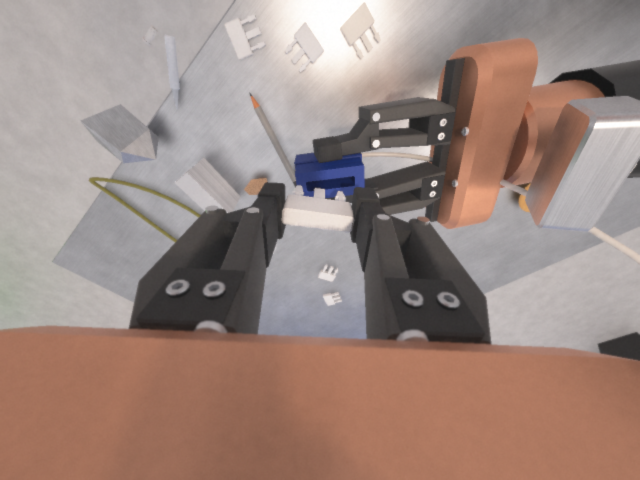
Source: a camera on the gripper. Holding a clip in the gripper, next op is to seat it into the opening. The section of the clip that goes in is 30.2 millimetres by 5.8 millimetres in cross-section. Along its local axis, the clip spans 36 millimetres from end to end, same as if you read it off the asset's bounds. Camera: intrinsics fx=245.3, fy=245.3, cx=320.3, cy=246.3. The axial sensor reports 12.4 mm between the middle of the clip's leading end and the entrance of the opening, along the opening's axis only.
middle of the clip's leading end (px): x=319, y=193
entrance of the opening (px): x=330, y=183
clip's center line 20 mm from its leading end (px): x=318, y=207
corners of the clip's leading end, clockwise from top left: x=296, y=185, x=342, y=191, x=340, y=200, x=296, y=194
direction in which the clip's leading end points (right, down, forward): [0.01, -0.55, 0.83]
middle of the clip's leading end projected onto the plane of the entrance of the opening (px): x=319, y=185
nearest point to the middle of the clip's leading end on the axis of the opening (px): x=331, y=191
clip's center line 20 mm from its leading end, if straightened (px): x=319, y=208

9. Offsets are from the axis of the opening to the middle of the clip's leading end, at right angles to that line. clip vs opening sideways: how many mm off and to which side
7.4 mm, left

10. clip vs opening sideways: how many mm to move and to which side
7.4 mm, right

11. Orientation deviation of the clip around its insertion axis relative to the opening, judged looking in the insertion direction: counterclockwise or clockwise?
clockwise

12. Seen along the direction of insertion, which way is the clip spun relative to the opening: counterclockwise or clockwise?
It's spun clockwise.

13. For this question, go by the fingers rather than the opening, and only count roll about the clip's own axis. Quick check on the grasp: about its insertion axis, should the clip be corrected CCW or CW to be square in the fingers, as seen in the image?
CCW

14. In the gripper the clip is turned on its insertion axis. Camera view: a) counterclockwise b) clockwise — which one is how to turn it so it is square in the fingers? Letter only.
a

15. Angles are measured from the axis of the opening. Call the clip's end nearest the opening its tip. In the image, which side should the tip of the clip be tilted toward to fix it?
Left

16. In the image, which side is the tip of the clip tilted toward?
Right
